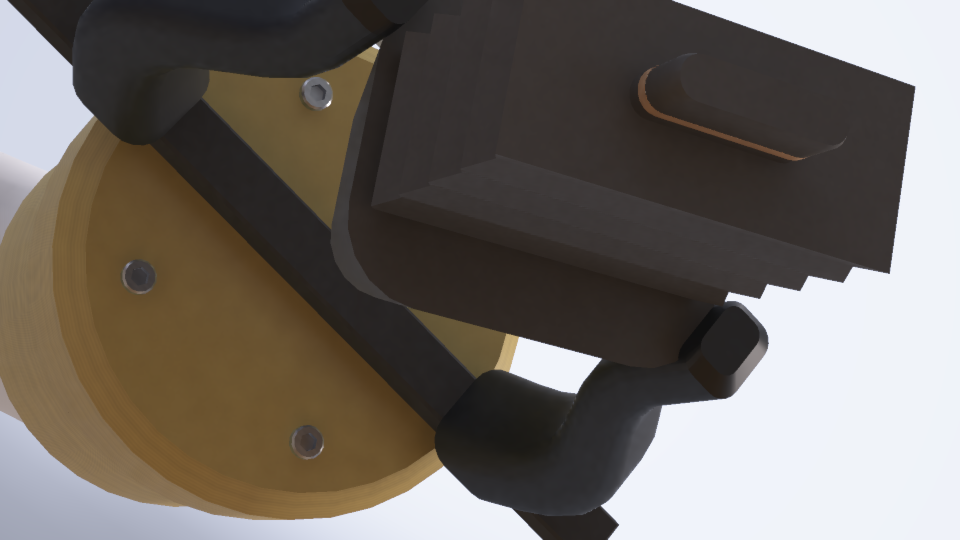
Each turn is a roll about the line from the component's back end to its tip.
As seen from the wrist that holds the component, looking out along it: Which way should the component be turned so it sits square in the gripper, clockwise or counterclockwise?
Counterclockwise
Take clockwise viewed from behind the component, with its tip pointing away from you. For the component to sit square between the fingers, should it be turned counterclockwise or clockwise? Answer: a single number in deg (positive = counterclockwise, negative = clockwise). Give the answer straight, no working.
31
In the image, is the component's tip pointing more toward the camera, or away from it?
Toward
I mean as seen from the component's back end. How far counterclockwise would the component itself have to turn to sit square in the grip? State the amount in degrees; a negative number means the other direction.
31
